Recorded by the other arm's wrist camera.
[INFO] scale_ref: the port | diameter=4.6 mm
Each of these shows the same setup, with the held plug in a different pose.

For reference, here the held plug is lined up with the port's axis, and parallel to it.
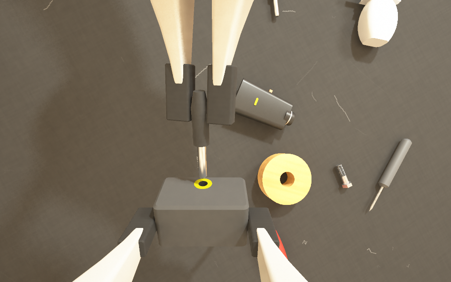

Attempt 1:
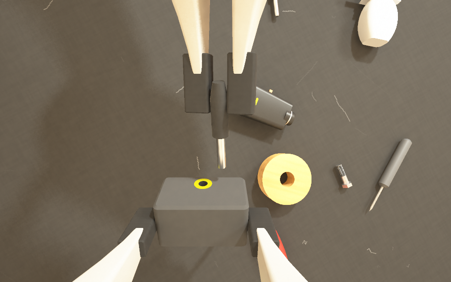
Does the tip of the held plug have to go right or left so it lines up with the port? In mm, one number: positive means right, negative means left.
-9.3
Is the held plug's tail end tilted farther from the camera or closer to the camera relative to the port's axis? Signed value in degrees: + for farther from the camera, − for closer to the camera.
-5
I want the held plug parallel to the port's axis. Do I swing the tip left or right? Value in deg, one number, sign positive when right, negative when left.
-2
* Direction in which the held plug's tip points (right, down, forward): [0.03, 0.86, 0.50]
